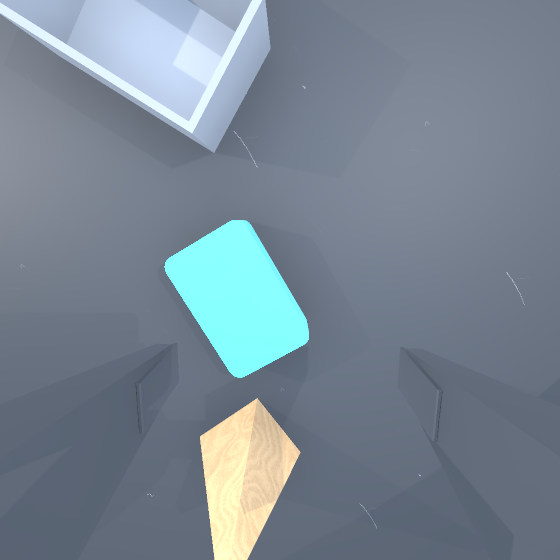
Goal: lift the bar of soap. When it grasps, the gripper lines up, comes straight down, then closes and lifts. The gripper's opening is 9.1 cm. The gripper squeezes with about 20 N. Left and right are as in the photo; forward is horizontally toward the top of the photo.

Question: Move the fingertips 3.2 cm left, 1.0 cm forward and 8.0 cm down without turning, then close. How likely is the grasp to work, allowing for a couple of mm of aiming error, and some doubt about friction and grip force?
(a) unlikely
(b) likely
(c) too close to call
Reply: b
